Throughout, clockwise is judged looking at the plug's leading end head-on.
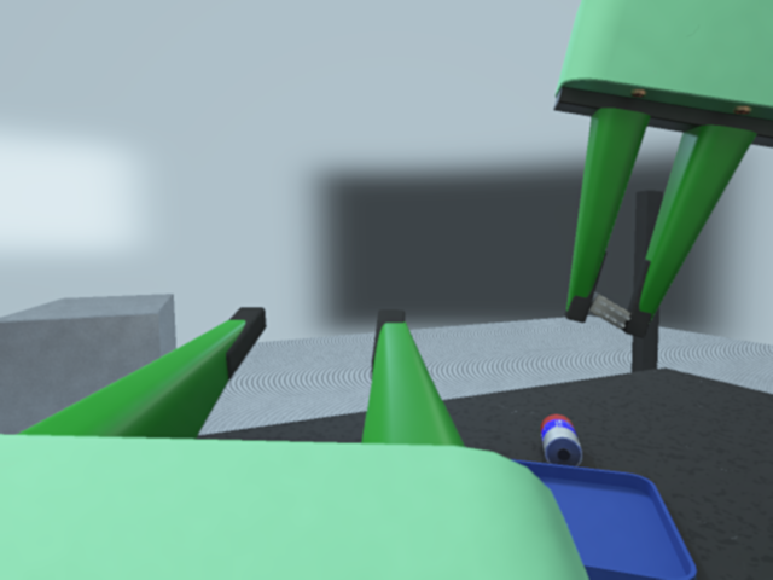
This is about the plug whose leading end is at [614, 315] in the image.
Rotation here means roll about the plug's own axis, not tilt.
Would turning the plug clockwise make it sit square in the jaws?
no
